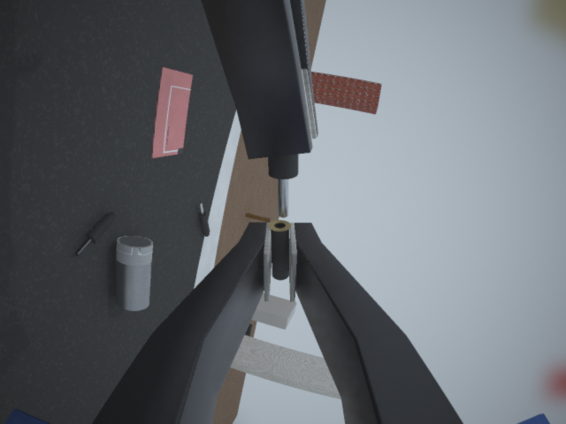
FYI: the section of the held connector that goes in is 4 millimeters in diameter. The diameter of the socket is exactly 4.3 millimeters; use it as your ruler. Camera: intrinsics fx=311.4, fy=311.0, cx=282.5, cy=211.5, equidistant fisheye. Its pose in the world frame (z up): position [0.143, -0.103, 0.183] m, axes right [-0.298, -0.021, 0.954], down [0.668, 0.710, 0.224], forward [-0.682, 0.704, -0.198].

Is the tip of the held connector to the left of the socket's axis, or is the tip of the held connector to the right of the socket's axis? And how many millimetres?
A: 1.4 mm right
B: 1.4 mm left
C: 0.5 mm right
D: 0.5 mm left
A

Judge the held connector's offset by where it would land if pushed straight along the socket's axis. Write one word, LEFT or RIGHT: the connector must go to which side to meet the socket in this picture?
LEFT

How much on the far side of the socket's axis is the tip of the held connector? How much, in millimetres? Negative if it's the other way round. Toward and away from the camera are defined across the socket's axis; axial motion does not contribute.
5.5

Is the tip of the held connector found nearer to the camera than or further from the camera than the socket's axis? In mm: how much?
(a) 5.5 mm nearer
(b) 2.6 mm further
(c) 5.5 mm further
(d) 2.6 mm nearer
c

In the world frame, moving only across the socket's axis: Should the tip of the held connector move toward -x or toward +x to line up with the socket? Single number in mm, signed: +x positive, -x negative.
5.5

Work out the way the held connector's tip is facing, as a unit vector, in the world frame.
[0.24, 0.97, 0.10]

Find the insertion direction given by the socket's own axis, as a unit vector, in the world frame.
[0.28, 0.95, 0.12]
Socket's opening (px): (279, 225)
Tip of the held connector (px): (283, 216)
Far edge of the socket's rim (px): (279, 222)
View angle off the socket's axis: 60.2°
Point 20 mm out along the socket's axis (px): (279, 175)
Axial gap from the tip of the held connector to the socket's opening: 1.0 mm
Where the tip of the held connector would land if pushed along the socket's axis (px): (283, 218)
